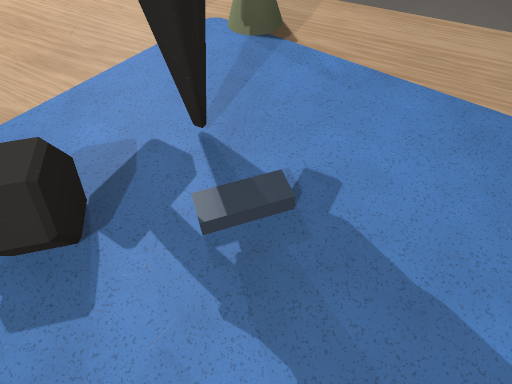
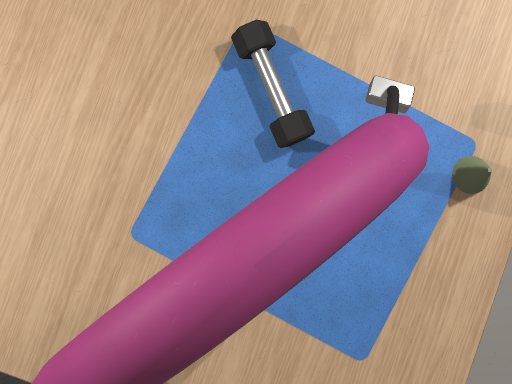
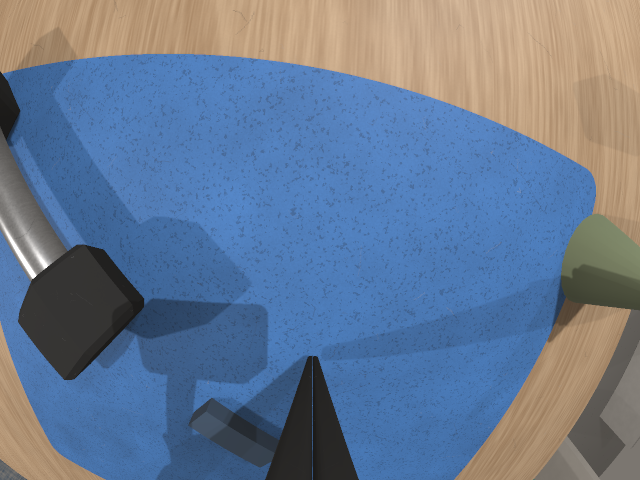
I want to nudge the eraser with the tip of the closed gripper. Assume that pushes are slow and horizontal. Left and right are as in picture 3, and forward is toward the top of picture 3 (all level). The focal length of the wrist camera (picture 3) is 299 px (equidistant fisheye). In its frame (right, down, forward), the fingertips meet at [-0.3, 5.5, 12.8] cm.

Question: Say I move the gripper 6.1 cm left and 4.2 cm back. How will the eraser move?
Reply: It slides, and turns counterclockwise by about 25° (seen from above).

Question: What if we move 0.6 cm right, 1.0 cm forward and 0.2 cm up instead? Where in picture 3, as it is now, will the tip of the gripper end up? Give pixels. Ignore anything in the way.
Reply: [326, 346]
